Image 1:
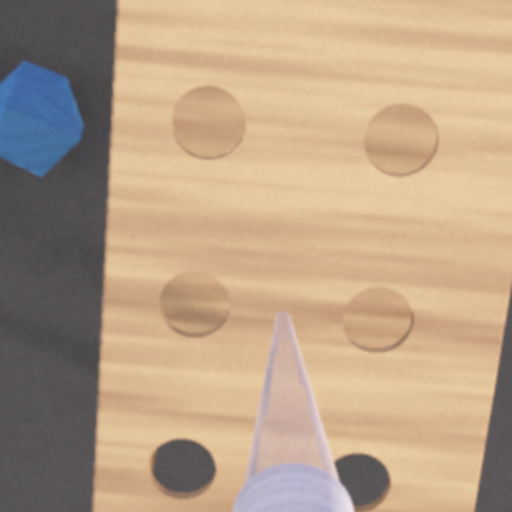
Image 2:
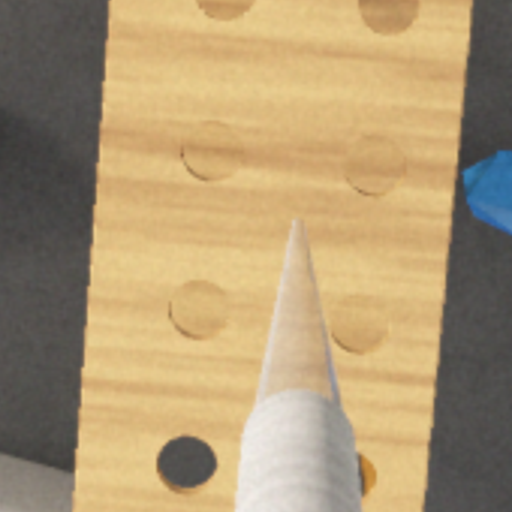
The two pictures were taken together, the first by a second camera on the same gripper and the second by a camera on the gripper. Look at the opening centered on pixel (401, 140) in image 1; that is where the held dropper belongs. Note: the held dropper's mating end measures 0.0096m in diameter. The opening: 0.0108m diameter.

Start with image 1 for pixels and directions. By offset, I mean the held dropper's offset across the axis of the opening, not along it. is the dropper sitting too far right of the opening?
no
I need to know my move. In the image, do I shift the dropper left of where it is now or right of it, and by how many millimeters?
Right of it, 21.5 mm
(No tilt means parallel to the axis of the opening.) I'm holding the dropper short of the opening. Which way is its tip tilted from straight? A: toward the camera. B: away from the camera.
B
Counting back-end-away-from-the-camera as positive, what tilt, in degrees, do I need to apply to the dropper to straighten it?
2 degrees
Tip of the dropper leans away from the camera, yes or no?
Yes
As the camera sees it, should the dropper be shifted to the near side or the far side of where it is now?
the near side
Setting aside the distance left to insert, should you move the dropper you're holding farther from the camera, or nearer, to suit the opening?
Nearer
